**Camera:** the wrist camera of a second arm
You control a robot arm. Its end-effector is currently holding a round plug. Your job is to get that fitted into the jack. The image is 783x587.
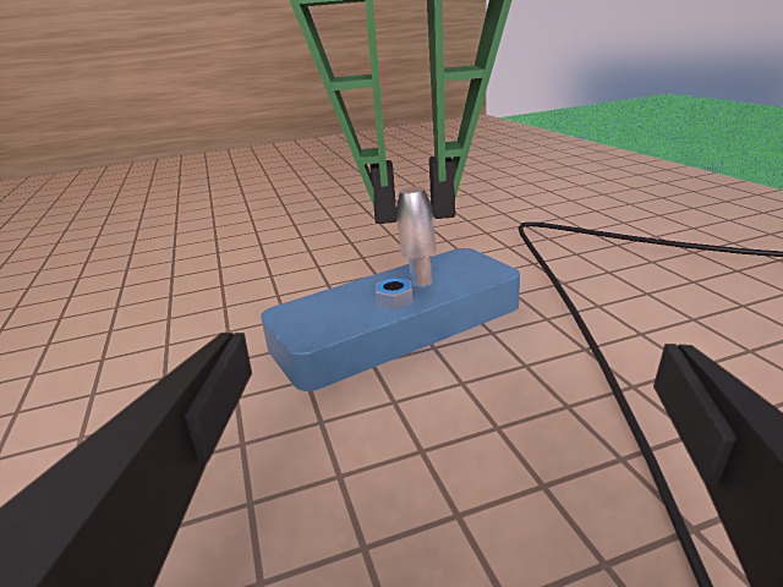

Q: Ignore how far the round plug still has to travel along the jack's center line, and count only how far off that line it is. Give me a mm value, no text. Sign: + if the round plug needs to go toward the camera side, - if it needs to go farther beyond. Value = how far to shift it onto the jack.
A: -11
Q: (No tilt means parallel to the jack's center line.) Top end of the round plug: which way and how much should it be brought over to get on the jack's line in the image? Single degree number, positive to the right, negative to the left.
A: 3°
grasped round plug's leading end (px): (422, 284)
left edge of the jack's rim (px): (382, 286)
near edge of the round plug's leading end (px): (422, 287)
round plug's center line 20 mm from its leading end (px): (417, 236)
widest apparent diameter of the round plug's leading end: 15 px
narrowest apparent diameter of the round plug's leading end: 6 px
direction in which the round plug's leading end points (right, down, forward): [0.12, 0.89, 0.45]
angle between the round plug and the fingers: 3°
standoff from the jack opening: 5 mm
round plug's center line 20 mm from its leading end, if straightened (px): (419, 236)
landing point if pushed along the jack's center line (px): (423, 296)
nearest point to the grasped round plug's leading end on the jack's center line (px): (392, 274)
